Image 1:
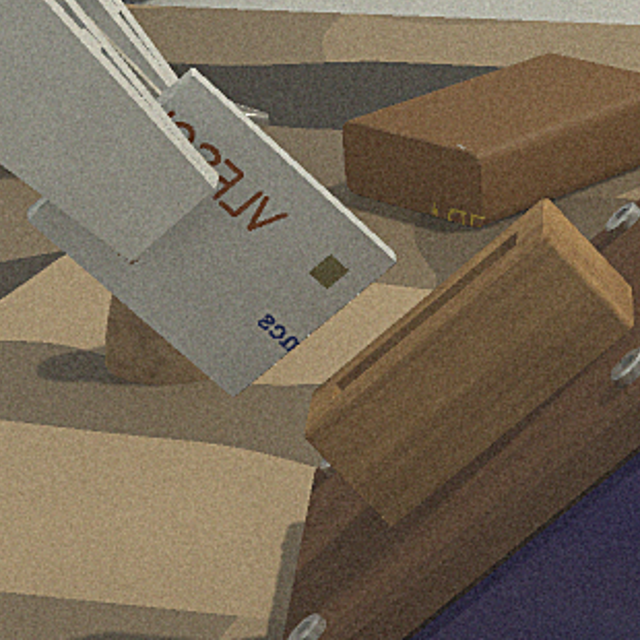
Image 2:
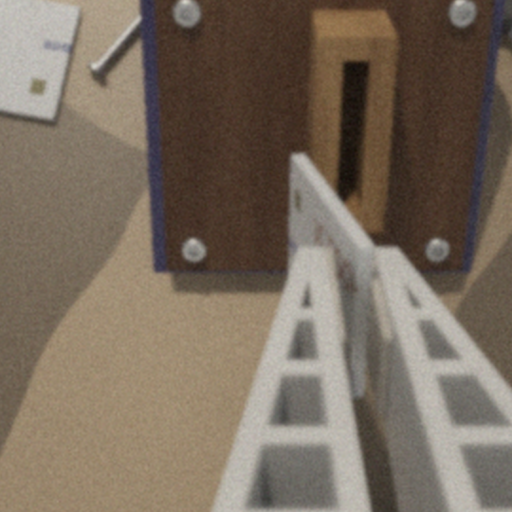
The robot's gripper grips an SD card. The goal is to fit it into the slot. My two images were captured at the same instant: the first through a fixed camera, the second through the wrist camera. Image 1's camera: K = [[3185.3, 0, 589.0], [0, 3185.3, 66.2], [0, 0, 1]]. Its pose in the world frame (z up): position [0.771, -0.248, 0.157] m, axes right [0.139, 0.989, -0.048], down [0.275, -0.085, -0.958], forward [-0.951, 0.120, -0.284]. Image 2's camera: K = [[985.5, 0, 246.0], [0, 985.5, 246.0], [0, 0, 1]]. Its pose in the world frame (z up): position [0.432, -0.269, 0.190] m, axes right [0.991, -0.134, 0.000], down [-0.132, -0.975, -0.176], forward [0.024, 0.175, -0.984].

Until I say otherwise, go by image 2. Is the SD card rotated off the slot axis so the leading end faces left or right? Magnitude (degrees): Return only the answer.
13.6 deg left
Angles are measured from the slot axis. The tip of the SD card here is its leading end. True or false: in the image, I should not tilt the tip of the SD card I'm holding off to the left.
True
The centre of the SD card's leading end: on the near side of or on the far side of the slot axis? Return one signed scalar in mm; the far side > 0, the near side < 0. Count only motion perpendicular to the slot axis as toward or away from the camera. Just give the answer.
10.6
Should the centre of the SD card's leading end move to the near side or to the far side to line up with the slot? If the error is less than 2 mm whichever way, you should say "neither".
Near side
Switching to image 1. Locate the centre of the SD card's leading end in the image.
(314, 326)
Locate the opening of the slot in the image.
(424, 315)
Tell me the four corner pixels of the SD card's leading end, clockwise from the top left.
(233, 388), (395, 253), (397, 263), (234, 398)
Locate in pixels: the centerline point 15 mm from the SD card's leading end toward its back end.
(220, 242)
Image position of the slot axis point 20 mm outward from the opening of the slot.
(296, 180)
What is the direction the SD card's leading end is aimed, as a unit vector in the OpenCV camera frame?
[0.64, 0.64, 0.44]
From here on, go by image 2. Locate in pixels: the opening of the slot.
(352, 139)
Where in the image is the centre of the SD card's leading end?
(295, 222)
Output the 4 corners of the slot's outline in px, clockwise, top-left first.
(342, 61), (370, 61), (360, 212), (335, 212)
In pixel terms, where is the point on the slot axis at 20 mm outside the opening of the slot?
(365, 193)
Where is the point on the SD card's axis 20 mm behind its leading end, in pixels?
(333, 282)
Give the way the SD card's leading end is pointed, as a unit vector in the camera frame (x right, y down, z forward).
[-0.24, -0.46, 0.86]
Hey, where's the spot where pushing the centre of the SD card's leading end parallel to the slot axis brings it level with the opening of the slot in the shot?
(294, 209)
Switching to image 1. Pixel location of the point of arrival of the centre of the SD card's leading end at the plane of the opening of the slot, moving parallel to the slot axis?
(343, 356)
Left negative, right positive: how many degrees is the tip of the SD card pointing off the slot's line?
3.5°
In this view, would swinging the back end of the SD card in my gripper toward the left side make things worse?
Yes
